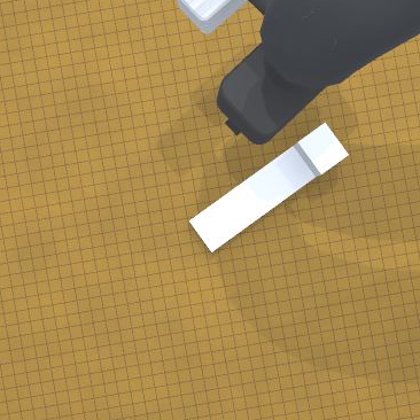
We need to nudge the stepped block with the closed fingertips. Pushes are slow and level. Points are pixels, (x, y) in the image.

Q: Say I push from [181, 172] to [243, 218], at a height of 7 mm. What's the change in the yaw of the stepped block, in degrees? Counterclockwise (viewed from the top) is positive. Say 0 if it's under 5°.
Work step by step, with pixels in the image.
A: In the image, it goes mostly right.
The center of mass is at [279, 179].
The push's line passes below the center of mass.
Pushing right, below the center of mass, turns it counterclockwise.
Answer: 24
